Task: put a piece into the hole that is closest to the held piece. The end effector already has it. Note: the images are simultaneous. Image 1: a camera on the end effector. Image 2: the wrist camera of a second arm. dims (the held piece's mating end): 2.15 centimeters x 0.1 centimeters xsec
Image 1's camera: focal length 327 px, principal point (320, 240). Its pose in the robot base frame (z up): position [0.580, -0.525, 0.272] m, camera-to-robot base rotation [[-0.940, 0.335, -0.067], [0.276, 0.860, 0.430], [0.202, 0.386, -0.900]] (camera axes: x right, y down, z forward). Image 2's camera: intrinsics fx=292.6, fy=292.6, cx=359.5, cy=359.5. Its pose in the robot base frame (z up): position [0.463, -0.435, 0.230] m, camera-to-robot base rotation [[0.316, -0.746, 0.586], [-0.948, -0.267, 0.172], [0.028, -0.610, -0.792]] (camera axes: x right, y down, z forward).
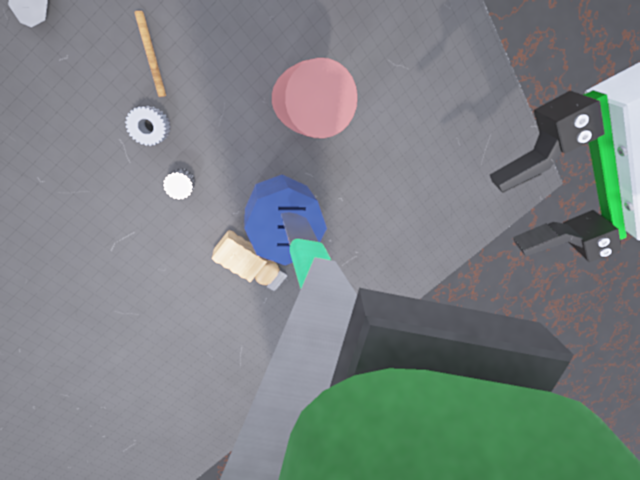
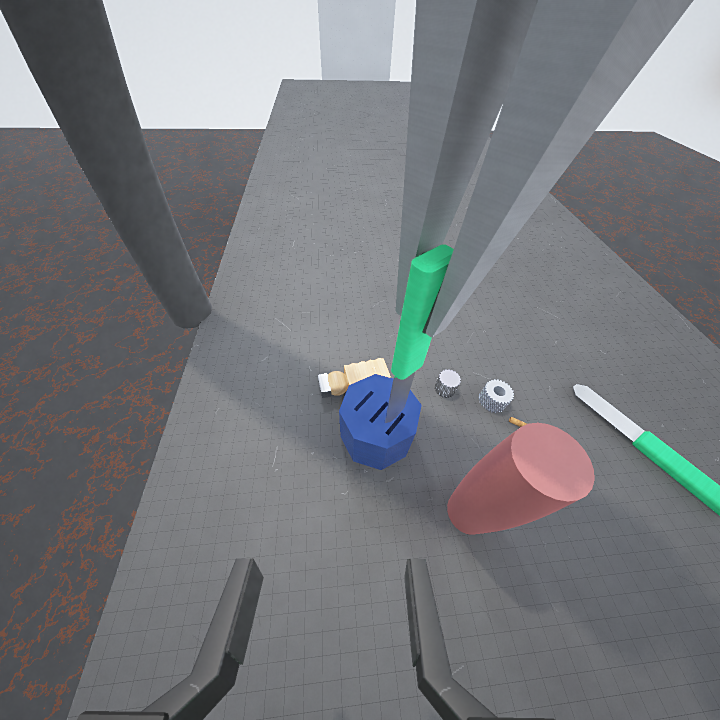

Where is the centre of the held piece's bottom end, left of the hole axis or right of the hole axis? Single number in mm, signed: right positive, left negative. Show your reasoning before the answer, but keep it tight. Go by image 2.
Tip at (393, 419), hole at (395, 423)
Gap along the axis ≈ 4.1 mm
Pushed straight in, it lands at (392, 421)
Its miss has a component of 3.0 px left
Scale that way ≈ 1.23 px/mm
Offset = 3.0 / 1.23 = 2.4 mm
Answer: -2.4

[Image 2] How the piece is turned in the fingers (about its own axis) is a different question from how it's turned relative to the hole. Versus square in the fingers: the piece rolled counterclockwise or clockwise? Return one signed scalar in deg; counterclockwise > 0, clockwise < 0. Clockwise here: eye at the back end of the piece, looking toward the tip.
-3

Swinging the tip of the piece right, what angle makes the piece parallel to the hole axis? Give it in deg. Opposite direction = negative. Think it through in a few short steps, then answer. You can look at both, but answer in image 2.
Tip at (393, 419)
50 mm back along its center line: (402, 386)
If it were straight, that would be at (402, 386)
The difference has a component of 0.0 px right
At about 1.49 px/mm, that's 0.0 / 1.49 = 0.0 mm
Its back end leans asin(0.0 / 50) = 0° that way
Answer: 0

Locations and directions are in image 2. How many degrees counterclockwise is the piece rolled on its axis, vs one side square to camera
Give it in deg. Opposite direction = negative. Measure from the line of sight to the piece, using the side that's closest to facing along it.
-33

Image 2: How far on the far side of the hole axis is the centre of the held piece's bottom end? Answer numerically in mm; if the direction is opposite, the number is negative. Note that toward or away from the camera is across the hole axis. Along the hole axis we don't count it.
+1.0

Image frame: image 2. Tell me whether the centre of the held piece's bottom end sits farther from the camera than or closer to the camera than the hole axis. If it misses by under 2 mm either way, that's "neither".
neither

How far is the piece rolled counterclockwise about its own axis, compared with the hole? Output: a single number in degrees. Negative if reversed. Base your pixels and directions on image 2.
-10

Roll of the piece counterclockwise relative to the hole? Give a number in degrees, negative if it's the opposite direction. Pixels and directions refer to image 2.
-10
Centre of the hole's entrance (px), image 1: (292, 208)
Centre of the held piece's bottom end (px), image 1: (292, 213)
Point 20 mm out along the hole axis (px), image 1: (295, 216)
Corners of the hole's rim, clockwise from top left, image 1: (278, 206), (306, 206), (306, 210), (277, 210)
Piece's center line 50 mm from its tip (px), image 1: (301, 235)
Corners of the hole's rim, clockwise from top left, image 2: (401, 412), (405, 414), (388, 435), (385, 432)
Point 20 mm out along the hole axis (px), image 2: (398, 412)
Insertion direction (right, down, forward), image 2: [-0.03, 0.61, 0.79]
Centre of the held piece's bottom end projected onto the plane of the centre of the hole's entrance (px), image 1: (291, 211)
